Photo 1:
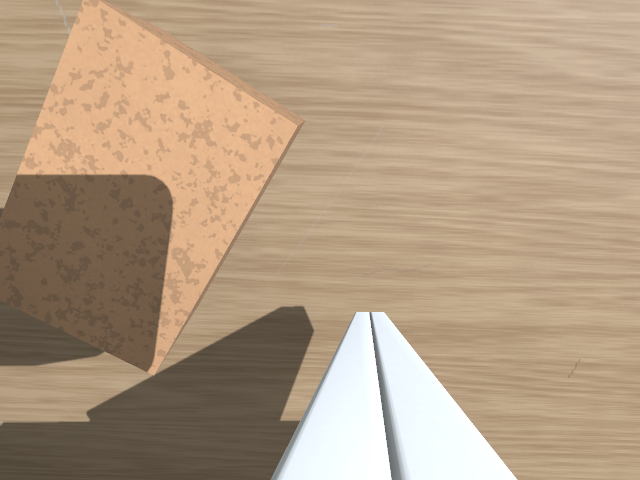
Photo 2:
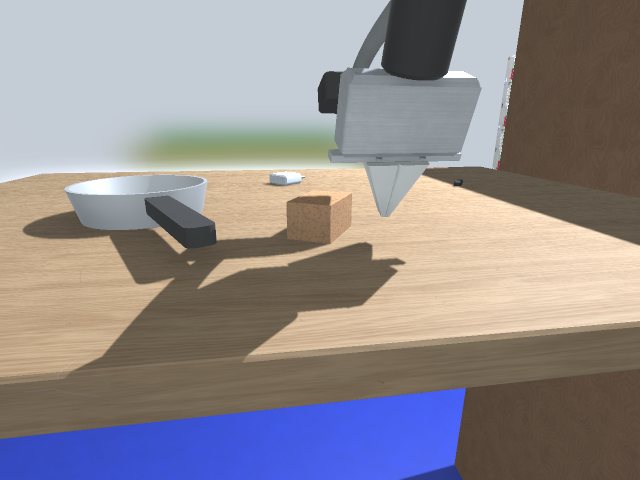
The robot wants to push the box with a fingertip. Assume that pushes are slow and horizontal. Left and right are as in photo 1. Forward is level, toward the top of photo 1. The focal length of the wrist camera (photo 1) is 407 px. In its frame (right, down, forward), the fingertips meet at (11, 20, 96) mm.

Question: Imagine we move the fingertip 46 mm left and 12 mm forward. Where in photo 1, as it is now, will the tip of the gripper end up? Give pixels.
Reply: (165, 276)

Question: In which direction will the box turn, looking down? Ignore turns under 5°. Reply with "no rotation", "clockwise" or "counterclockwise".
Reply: clockwise

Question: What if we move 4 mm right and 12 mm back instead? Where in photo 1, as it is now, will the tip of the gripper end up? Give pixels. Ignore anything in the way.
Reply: (384, 366)

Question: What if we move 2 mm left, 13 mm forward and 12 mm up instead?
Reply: (366, 298)
